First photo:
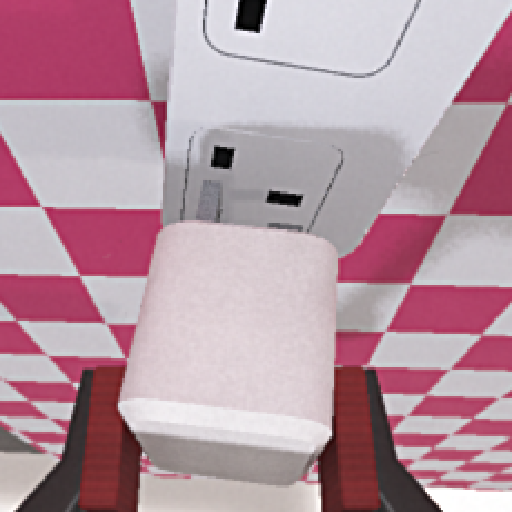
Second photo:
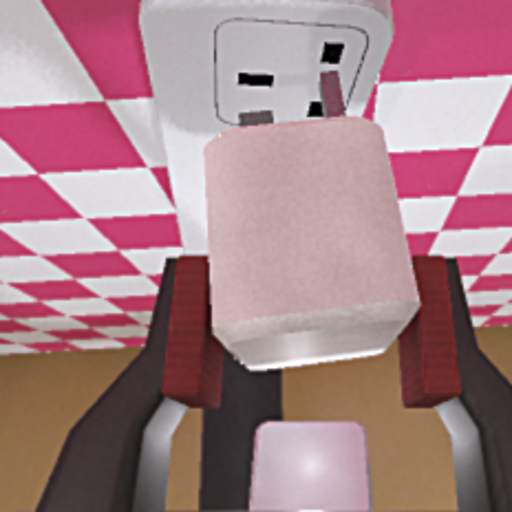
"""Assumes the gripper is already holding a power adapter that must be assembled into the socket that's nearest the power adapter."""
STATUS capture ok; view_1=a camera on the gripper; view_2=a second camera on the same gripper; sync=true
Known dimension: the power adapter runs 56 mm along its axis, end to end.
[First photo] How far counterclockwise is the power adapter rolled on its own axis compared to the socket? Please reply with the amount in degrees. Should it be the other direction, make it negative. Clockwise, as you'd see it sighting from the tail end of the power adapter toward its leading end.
8

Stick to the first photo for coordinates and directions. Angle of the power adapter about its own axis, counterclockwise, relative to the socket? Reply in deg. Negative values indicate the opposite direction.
8

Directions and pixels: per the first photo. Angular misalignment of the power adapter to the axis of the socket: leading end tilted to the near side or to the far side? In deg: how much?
far side, 1°

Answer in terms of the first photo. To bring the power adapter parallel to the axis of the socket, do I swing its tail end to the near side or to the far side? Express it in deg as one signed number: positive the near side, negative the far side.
-1

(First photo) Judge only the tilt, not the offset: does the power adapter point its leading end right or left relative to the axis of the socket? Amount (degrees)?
right, 4°

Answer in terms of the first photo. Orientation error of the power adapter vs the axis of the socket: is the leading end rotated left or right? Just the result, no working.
right

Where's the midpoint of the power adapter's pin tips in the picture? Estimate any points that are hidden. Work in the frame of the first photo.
[253, 224]

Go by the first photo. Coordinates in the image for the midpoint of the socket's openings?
[254, 194]

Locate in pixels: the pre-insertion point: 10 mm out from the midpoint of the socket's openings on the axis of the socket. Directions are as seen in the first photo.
[253, 227]

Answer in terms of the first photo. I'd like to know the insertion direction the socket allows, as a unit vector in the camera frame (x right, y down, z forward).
[0.05, -0.89, 0.45]

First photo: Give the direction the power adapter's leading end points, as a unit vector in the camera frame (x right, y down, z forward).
[0.13, -0.88, 0.46]

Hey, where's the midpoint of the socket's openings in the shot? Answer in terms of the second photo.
[286, 81]

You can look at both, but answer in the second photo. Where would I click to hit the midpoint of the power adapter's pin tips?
[287, 111]

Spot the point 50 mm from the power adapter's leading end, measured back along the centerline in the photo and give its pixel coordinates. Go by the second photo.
[314, 318]

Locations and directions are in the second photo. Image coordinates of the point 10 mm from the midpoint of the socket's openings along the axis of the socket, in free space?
[287, 115]

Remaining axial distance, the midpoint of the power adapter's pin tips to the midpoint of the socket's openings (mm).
9 mm

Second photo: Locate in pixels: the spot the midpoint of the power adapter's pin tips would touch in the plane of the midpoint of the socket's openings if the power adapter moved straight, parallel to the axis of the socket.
[286, 81]

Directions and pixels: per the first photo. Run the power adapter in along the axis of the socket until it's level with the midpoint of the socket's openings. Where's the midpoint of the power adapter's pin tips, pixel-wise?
[254, 194]

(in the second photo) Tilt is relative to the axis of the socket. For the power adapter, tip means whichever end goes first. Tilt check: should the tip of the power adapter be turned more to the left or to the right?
right

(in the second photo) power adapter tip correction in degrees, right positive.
4

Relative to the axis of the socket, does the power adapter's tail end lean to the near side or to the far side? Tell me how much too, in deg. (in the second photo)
far side, 1°
